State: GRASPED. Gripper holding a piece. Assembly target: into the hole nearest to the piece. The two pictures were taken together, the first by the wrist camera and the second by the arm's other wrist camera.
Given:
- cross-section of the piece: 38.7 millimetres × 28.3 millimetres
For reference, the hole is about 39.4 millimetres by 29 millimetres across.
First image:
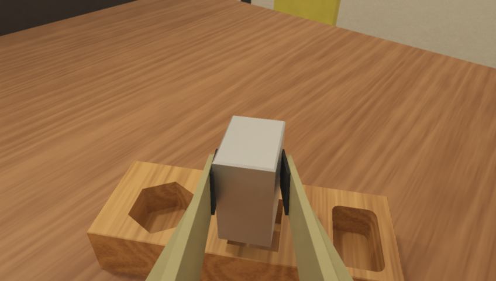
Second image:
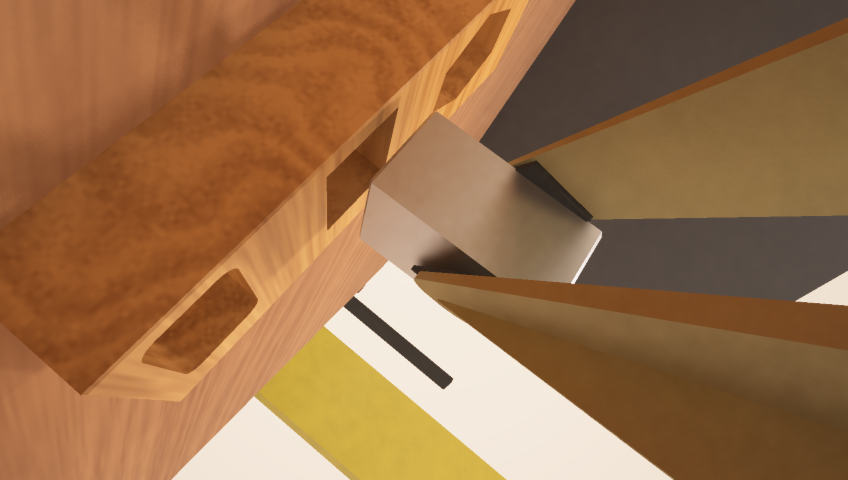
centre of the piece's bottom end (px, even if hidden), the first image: (251, 215)
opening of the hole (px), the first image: (257, 220)
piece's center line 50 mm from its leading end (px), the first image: (251, 148)
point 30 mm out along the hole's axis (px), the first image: (260, 184)
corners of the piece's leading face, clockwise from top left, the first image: (235, 189), (278, 195), (269, 246), (220, 238)
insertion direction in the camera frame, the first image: [-0.03, 0.79, 0.61]
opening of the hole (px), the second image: (359, 174)
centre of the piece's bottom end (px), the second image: (392, 178)
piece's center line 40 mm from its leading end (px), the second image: (503, 261)
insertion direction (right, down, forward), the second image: [-0.78, -0.63, 0.08]
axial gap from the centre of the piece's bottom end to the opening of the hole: 9.2 mm
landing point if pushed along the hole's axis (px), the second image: (368, 159)
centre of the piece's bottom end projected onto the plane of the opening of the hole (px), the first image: (250, 225)
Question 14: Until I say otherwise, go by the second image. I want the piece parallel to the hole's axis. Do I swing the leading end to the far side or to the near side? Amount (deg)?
far side, 1 degree
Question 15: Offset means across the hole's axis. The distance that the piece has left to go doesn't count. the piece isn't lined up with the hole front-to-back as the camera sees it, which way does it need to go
back, away from the camera
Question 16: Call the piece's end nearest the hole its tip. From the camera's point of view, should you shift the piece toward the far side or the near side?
The far side
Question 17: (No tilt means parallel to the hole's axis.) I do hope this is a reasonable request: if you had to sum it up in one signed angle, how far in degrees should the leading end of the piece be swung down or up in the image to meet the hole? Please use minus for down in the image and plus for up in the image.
+2°
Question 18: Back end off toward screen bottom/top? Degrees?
Toward screen top, 2°
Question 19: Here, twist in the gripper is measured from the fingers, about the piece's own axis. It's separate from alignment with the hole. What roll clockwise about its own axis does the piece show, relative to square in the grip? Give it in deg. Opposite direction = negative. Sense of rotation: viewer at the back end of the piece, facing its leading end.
11
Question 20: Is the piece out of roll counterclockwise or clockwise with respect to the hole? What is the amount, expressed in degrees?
clockwise, 2 degrees
